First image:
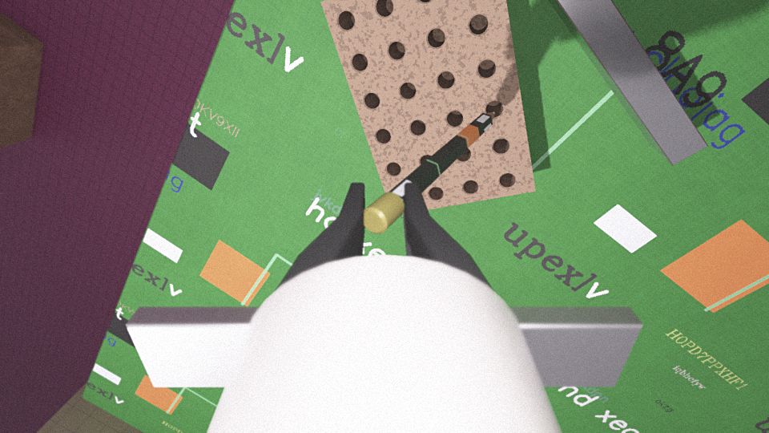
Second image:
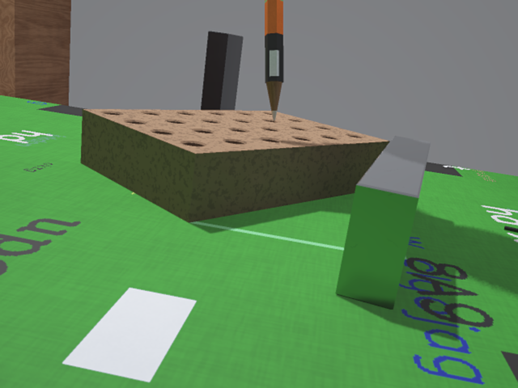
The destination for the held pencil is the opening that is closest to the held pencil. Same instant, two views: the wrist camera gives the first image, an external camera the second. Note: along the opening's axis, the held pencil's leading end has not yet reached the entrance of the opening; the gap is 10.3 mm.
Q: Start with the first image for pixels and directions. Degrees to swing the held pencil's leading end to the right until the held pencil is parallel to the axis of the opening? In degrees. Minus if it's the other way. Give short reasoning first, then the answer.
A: Leading end at (493, 112)
50 mm back along its center line: (467, 136)
If it were straight, that would be at (496, 139)
The difference has a component of 28.5 px to the left
At about 1.99 px/mm, that's 28.5 / 1.99 = 14.3 mm
Its back end leans asin(14.3 / 50) = 17° that way, so its leading end points to the right
=> -17

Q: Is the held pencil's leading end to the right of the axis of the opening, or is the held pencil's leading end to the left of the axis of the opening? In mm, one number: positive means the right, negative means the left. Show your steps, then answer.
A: Leading end at (493, 112), opening at (494, 109)
Gap along the axis ≈ 10.3 mm
Pushed straight in, it lands at (493, 108)
Its miss has a component of 1.0 px to the left
Scale that way ≈ 1.62 px/mm
Offset = 1.0 / 1.62 = 0.6 mm
=> -0.6
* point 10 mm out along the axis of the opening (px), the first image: (494, 113)
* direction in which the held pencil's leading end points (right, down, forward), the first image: [0.48, -0.44, 0.75]
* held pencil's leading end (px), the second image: (274, 120)
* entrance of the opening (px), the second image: (270, 139)
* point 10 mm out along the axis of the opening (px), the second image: (273, 121)
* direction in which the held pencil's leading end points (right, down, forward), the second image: [0.00, 1.00, 0.03]
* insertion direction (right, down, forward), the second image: [-0.13, 0.95, 0.28]
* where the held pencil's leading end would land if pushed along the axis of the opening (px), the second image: (271, 139)

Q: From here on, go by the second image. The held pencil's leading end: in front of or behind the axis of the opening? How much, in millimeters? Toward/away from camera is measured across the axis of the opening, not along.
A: behind, 0.9 mm
